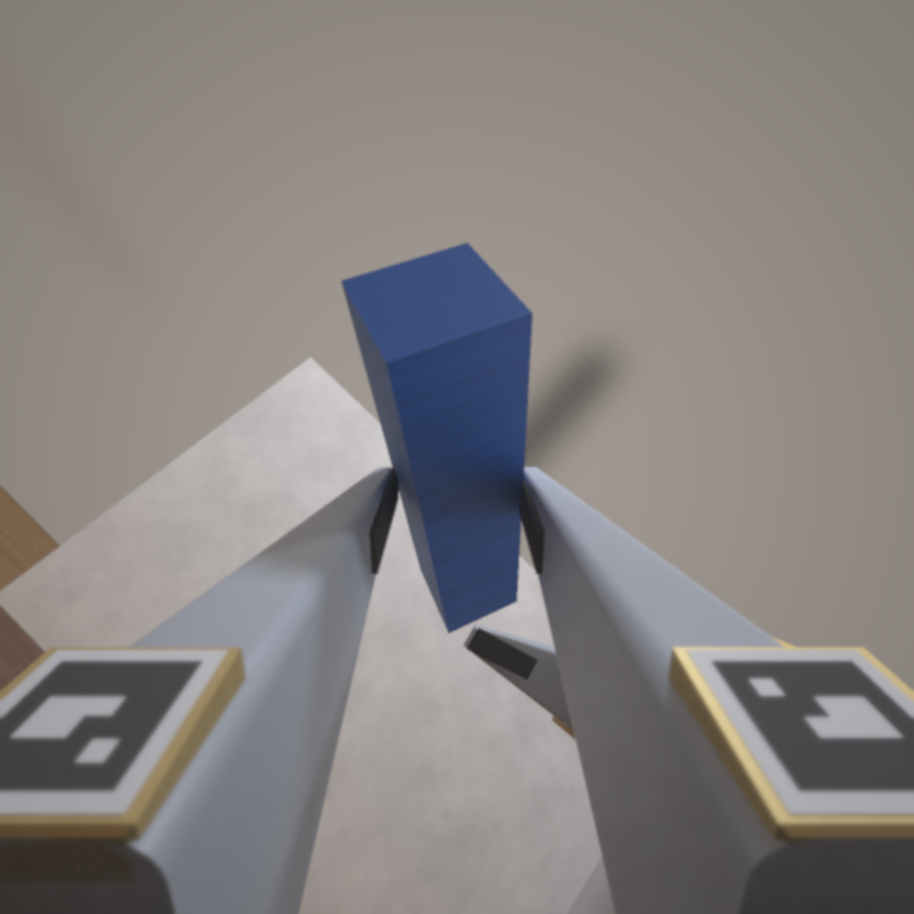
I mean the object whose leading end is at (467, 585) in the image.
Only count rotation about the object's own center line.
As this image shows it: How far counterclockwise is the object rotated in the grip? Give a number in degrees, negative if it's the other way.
24

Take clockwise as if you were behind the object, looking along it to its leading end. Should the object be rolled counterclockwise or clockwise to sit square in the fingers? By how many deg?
Clockwise, 24 degrees
